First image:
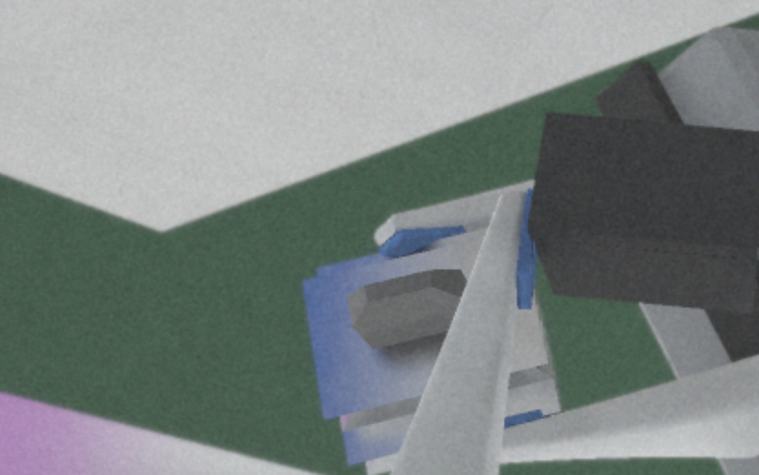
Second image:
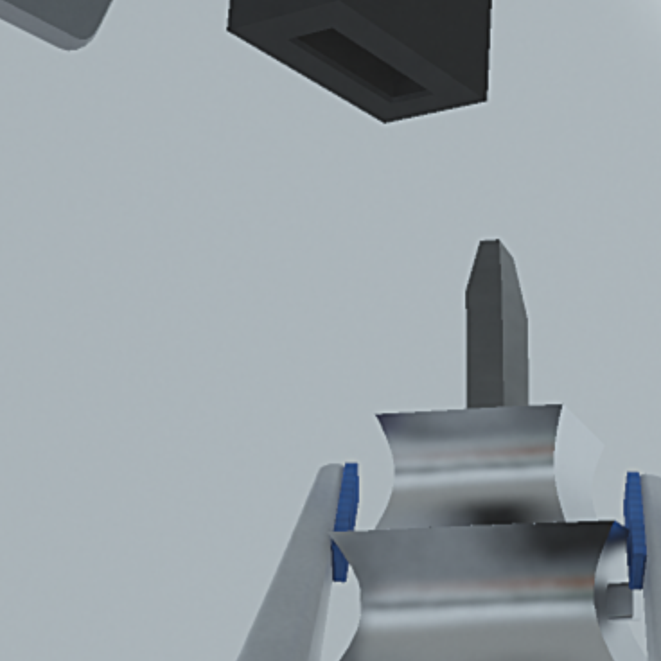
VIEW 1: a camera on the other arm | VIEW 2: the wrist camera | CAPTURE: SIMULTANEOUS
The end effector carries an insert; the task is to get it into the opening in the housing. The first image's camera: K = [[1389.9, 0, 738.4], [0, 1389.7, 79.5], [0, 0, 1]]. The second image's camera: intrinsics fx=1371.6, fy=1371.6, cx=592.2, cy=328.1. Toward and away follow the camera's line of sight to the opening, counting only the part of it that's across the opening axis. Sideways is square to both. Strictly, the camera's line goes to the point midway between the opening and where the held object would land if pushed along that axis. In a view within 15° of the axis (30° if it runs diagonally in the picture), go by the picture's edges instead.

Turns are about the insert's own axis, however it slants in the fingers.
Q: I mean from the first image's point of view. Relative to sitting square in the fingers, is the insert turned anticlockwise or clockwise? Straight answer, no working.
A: clockwise
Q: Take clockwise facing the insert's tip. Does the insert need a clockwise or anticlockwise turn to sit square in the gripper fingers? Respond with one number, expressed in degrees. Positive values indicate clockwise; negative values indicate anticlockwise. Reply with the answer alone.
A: -13
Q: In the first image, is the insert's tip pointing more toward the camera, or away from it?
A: toward
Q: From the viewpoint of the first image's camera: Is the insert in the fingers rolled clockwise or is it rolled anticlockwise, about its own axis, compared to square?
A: clockwise
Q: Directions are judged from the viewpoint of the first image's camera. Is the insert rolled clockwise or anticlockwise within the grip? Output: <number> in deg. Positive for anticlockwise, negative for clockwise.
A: -13
